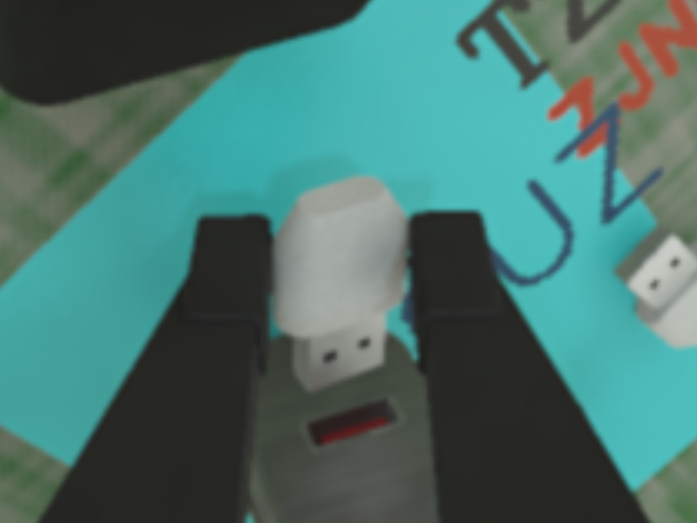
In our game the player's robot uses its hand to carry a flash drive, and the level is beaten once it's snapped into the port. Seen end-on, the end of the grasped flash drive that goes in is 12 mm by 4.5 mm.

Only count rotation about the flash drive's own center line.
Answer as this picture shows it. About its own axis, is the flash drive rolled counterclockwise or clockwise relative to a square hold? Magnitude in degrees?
Counterclockwise, 29°

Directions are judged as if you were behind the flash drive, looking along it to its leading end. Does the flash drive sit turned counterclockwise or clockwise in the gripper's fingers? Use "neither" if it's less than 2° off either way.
Counterclockwise

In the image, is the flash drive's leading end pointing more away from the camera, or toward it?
Away

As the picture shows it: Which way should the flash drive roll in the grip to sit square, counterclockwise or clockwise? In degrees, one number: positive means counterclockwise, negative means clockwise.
-29
